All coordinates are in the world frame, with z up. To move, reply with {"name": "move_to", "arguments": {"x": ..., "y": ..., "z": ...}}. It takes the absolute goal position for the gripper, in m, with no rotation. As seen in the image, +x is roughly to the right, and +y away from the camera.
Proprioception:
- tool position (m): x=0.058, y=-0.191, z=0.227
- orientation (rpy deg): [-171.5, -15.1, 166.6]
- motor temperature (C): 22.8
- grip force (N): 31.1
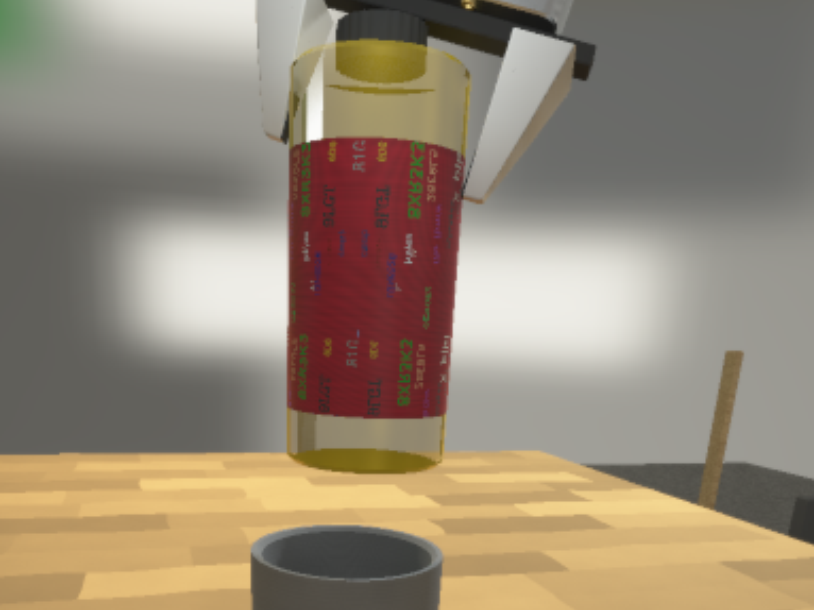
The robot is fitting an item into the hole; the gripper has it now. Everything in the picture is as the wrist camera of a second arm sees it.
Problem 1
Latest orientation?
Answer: [-171.5, -15.1, 166.6]
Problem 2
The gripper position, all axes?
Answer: x=0.058, y=-0.191, z=0.227
